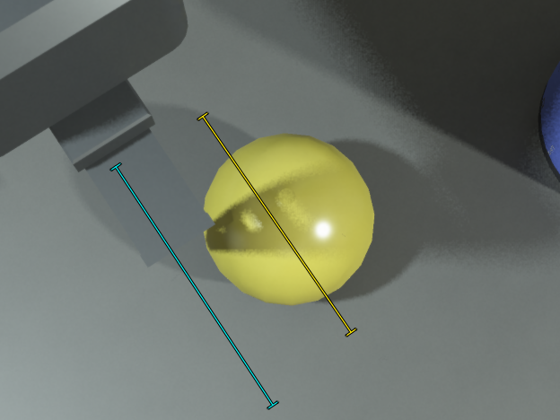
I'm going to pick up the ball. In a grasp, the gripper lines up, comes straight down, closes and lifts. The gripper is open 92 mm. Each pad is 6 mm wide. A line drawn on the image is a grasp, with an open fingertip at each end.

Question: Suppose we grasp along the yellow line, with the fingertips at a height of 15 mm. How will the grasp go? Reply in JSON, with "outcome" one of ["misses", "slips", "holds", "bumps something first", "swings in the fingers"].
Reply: {"outcome": "holds"}
